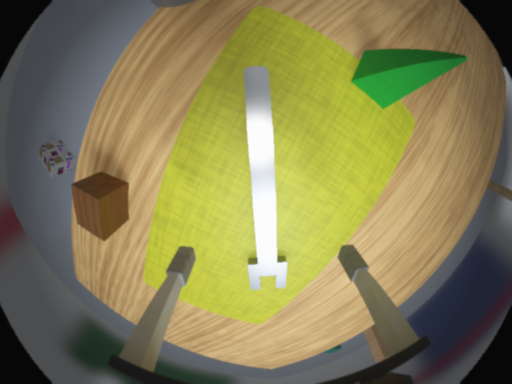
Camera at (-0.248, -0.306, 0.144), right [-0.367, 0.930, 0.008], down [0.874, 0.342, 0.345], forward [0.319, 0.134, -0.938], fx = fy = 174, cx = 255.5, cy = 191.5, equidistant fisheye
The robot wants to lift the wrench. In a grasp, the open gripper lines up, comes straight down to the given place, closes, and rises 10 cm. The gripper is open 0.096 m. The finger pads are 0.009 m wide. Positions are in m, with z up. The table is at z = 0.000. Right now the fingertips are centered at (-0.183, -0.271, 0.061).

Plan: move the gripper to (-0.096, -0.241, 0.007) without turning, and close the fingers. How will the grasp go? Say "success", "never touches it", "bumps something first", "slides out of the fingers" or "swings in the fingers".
swings in the fingers

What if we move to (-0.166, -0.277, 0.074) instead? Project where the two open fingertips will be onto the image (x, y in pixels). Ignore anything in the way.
(176, 279) and (324, 281)

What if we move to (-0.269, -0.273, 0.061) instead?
(233, 115) and (397, 134)

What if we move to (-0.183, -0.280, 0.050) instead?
(186, 238) and (323, 239)

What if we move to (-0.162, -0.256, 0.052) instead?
(211, 270) and (332, 267)
